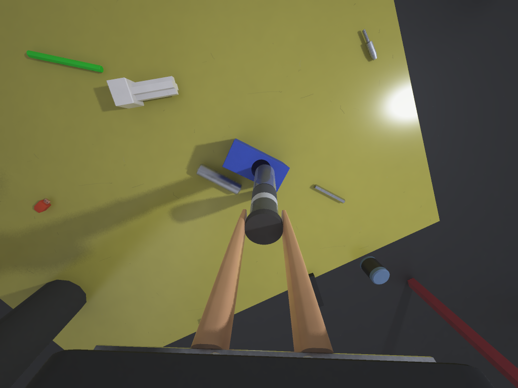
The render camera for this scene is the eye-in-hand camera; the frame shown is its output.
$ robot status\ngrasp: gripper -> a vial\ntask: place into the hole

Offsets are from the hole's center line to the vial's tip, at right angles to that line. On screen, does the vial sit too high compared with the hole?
No
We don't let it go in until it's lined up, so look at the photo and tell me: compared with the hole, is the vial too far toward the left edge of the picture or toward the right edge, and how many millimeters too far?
Toward the right edge, 4.8 mm
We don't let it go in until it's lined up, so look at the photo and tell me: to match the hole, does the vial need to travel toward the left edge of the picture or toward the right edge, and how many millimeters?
Toward the left edge, 4.8 mm
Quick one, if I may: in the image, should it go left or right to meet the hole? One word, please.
left
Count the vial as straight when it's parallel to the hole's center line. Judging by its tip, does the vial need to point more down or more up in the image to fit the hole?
down
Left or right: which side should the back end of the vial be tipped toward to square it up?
Right
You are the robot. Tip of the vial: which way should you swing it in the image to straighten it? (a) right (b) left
b
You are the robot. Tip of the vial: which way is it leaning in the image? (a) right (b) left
a
